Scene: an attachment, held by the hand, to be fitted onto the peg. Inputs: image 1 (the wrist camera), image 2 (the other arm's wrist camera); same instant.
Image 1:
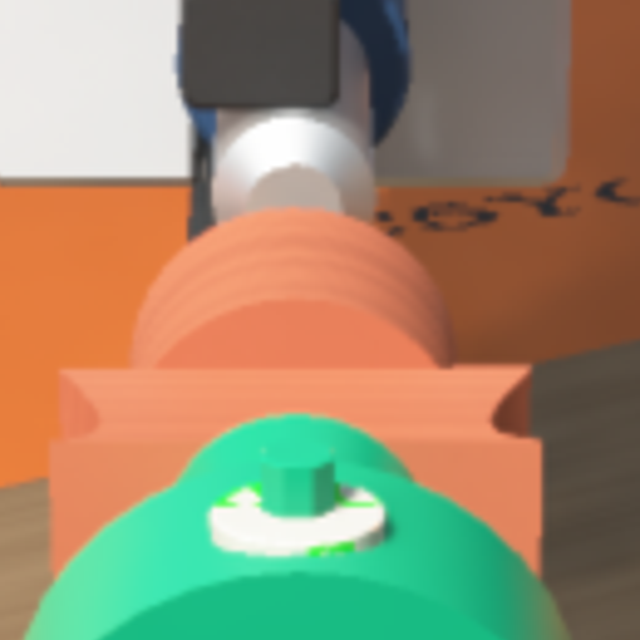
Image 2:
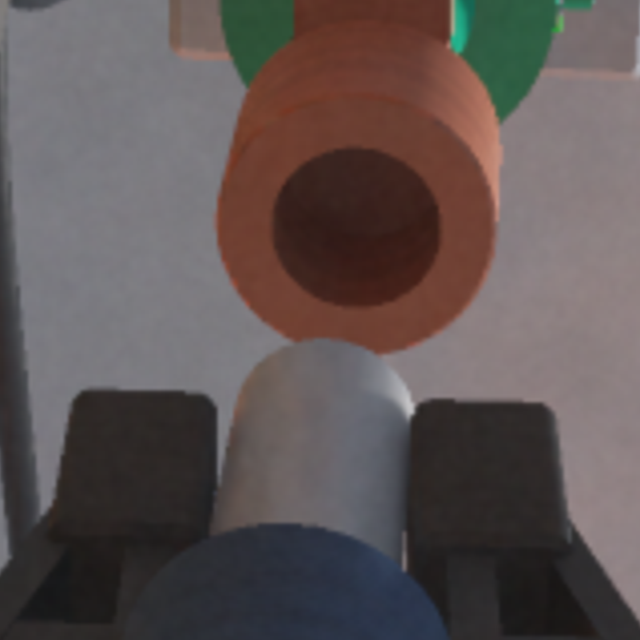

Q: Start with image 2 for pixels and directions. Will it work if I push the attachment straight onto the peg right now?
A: Yes. It's lined up and straight, so slide it straight on.
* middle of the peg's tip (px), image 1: (294, 209)
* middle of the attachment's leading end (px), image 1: (294, 363)
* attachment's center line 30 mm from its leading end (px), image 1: (297, 594)
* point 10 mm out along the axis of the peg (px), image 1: (294, 265)
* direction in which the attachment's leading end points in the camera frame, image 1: [-0.04, -0.44, 0.90]
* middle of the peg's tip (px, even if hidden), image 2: (326, 407)
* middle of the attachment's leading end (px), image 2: (356, 228)
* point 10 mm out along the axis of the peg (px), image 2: (337, 333)
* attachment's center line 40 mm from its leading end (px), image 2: (385, 22)
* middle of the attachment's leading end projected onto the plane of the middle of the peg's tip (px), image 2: (329, 407)
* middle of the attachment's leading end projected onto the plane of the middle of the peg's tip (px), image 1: (294, 206)
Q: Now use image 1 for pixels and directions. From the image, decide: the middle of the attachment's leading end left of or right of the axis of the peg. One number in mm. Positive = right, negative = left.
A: 0.0
